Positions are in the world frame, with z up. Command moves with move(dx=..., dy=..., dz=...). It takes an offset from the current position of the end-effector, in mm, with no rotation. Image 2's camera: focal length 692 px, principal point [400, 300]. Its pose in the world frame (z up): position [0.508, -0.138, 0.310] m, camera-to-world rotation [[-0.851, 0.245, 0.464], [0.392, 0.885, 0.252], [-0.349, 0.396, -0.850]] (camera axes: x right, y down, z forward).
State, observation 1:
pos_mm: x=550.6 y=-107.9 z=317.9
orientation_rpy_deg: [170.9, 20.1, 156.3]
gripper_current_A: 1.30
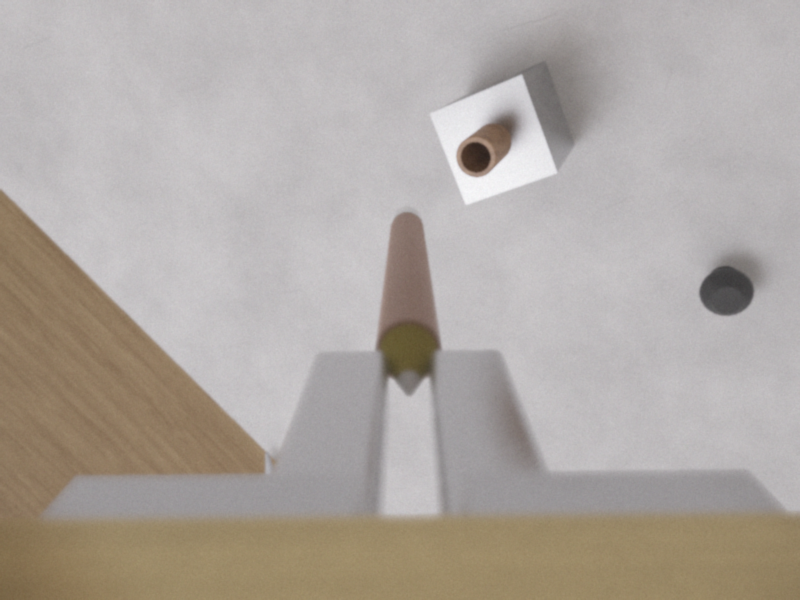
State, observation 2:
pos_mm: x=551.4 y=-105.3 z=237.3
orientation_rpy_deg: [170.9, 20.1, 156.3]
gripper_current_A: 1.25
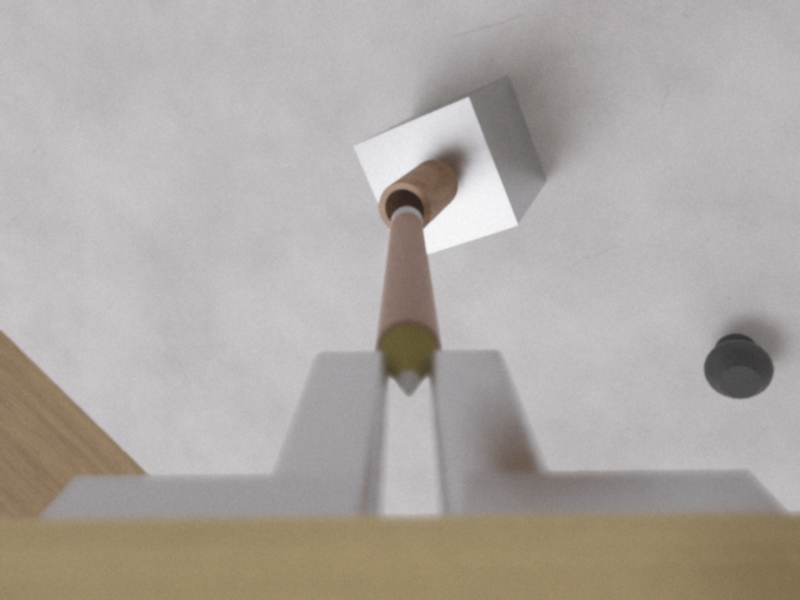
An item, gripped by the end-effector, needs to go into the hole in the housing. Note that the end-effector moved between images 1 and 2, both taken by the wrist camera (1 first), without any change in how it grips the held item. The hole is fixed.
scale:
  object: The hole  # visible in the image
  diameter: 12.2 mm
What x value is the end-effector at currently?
551.4 mm

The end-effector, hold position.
move(dx=0.0, dy=0.0, dz=0.0)

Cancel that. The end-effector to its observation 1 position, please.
move(dx=-0.8, dy=-2.6, dz=80.6)
